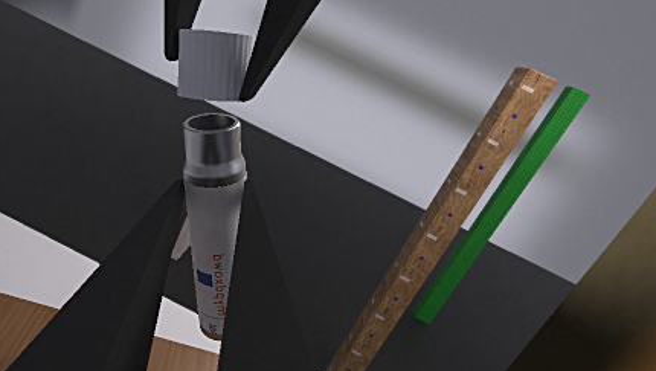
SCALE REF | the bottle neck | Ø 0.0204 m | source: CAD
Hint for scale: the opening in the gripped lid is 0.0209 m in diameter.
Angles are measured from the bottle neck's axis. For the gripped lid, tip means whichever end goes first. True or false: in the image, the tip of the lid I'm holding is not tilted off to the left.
False

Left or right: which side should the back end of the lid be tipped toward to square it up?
Left

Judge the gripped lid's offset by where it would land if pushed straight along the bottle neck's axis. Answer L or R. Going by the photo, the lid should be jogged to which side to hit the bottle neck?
L

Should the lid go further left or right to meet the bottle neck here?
left

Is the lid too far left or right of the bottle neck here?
right

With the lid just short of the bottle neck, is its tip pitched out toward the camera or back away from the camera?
Out toward the camera

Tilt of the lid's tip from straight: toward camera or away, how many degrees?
Toward, 11°
